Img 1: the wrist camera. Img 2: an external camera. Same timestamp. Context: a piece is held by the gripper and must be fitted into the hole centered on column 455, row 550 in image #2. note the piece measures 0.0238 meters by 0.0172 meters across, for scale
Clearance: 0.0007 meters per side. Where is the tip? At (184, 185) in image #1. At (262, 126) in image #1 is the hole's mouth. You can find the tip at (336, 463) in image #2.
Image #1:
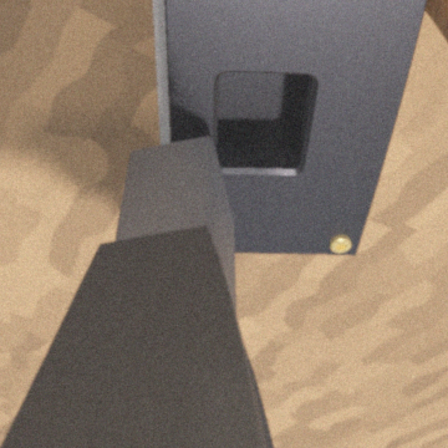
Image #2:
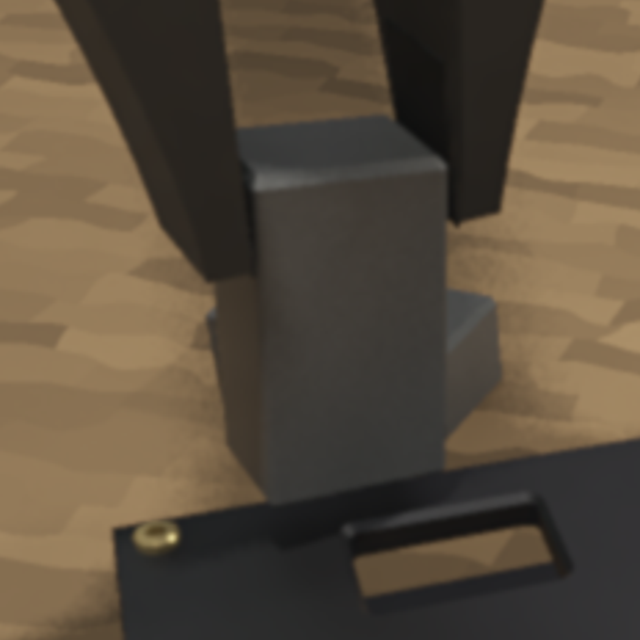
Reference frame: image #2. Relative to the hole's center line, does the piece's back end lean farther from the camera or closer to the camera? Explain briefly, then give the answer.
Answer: If it were straight, the piece would be seen about 57° from end-on
It's seen about 59° from end-on
Its back end leans 59 - 57 = 2° farther from the camera, so its tip points closer to the camera
Final answer: Farther
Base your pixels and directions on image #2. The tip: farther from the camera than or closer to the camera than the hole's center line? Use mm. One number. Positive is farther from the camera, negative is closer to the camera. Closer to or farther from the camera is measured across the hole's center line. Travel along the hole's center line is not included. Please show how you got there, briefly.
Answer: Image #2: tip at (336, 463), hole at (455, 550)
Image #1: tip at (184, 185), hole at (262, 126)
Let g be the gap along the axis, d the offset away from image #2's camera, and s the offset to the right in image #2
s ≈ -13.5 mm
In image #2 it looks 13.1 mm out along the axis: 0.81 g + 0.59 d + 0.02 s = 13.1
In image #1 it looks -18.3 mm across the axis (right is positive): -0.96 d + 0.29 s = -18.3
Solving: g = 5.6 mm, d = 15.0 mm
Final answer: 15.0
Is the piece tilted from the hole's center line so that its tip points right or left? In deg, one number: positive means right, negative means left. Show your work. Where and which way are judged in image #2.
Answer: Tip at (336, 463)
30 mm back along its center line: (329, 251)
If it were straight, that would be at (304, 257)
The difference has a component of 25.1 px right
At about 8.5 px/mm, that's 25.1 / 8.5 = 3.0 mm
Its back end leans asin(3.0 / 30) = 6° that way, so its tip points left
Final answer: -6
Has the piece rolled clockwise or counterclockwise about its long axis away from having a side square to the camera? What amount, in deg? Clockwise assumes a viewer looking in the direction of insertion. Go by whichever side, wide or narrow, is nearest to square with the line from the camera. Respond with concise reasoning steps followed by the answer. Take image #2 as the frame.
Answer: Across its tip, its midline runs from (255, 479) to (413, 447)
Square to the camera, that would run from (250, 464) to (420, 461)
So it's rolled about 21° counterclockwise
Final answer: Counterclockwise, 21°
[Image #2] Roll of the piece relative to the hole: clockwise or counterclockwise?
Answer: Counterclockwise
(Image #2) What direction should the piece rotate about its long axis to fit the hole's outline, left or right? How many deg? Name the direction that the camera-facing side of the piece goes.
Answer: Left, 13°
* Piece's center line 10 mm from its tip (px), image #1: (182, 215)
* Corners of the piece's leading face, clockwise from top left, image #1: (135, 151), (207, 137), (228, 217), (163, 228)
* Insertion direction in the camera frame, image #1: [0.03, -0.85, 0.52]
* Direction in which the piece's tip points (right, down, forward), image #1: [0.06, -0.80, 0.60]
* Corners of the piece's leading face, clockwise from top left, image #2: (235, 452), (390, 422), (437, 473), (277, 508)
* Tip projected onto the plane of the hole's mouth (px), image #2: (342, 498)
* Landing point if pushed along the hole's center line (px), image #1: (184, 168)
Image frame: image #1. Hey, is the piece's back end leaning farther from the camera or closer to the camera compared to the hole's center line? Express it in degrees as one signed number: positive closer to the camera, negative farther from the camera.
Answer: 6
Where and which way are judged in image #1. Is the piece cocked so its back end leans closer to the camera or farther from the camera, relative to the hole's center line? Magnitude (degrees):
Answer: Closer, 6°
